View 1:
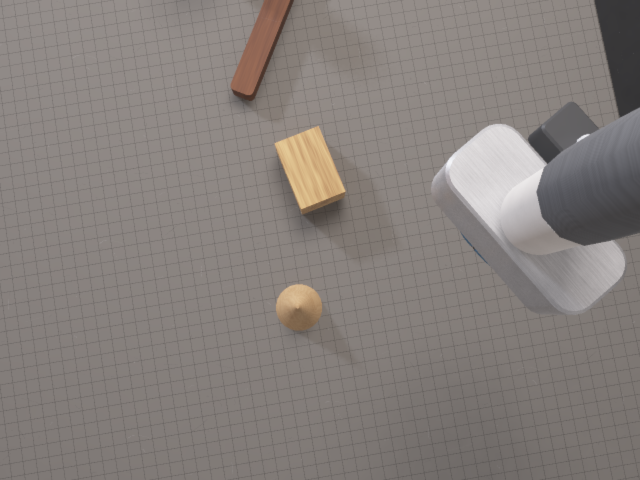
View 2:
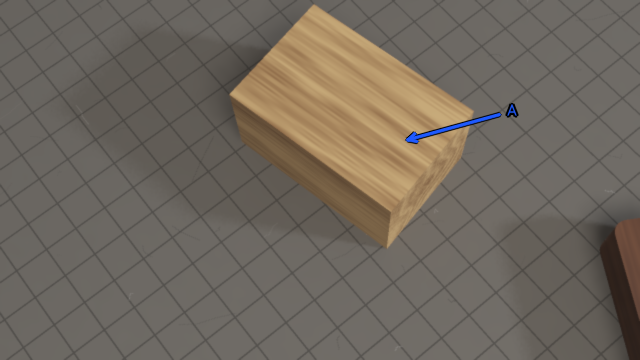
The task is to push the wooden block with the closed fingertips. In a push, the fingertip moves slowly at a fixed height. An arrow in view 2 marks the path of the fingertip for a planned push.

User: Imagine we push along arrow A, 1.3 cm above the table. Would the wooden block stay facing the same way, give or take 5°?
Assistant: No.

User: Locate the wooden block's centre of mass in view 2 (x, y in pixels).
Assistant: [350, 127]
